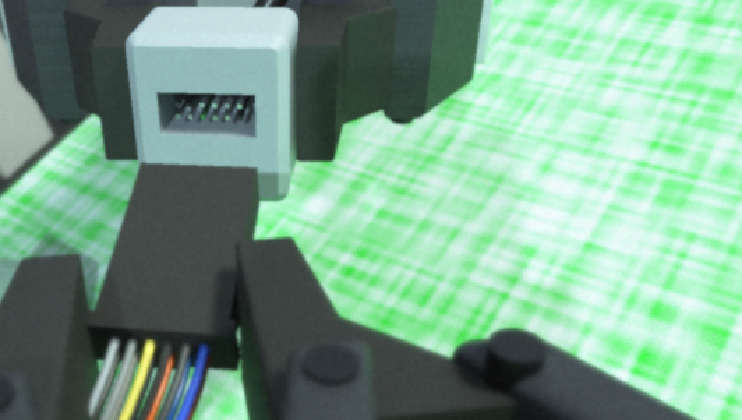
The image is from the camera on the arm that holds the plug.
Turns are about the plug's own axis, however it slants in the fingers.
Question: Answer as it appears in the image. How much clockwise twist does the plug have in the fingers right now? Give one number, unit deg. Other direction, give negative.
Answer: -5

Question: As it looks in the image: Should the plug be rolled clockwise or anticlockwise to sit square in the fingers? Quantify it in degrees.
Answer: Clockwise, 5°

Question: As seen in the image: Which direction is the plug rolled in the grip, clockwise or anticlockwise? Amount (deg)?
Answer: Anticlockwise, 5°

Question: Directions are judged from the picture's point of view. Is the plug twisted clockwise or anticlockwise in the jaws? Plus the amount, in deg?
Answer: Anticlockwise, 5°
